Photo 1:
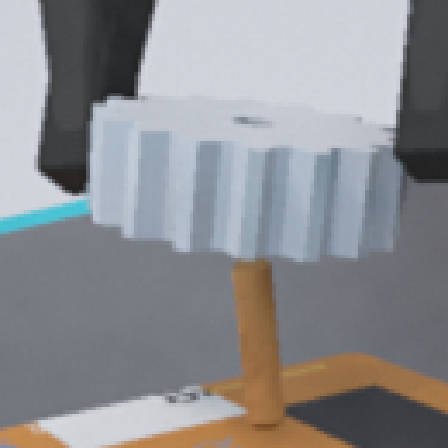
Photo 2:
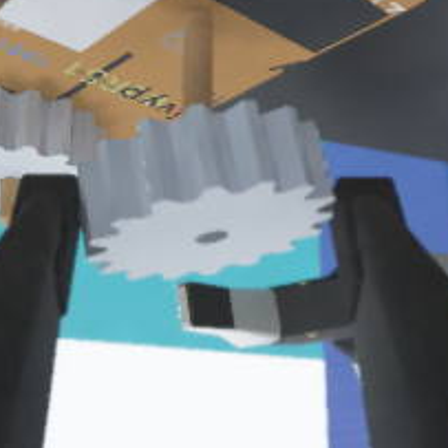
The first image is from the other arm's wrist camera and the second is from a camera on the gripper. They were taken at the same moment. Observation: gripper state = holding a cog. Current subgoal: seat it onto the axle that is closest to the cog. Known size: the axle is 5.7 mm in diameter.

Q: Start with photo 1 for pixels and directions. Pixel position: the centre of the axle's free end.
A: (250, 258)

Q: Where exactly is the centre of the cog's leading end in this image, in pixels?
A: (243, 222)

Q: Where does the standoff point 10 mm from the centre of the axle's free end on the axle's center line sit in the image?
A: (244, 188)

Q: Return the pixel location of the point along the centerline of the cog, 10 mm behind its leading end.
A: (250, 151)

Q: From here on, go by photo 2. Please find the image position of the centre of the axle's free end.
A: (197, 134)

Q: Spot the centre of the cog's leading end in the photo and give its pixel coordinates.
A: (196, 164)

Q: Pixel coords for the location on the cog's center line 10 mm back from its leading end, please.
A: (207, 215)

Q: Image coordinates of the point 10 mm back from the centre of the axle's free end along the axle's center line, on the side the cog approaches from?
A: (197, 186)

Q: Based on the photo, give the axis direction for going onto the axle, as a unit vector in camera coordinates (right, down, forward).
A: [0.02, -0.96, 0.28]

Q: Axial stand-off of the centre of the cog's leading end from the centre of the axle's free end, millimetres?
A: 5 mm

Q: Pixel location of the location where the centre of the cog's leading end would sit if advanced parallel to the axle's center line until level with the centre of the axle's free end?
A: (196, 137)

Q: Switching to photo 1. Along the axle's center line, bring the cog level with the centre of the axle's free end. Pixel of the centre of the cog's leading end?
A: (247, 260)

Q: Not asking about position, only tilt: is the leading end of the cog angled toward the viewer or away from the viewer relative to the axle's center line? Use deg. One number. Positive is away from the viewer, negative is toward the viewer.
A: 3

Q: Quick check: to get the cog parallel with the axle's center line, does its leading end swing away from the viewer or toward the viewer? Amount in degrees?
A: toward, 3°

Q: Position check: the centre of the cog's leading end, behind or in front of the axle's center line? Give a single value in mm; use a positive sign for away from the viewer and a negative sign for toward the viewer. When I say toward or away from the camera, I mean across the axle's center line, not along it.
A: -1

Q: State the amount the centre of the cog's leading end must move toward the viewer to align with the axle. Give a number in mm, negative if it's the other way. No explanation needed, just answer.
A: -1

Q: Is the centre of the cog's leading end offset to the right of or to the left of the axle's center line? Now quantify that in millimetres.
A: left, 1 mm

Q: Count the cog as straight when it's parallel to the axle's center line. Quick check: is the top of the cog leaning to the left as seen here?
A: No.

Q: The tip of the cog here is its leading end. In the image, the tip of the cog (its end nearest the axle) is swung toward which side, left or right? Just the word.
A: left

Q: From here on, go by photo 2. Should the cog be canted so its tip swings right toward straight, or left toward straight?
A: Right
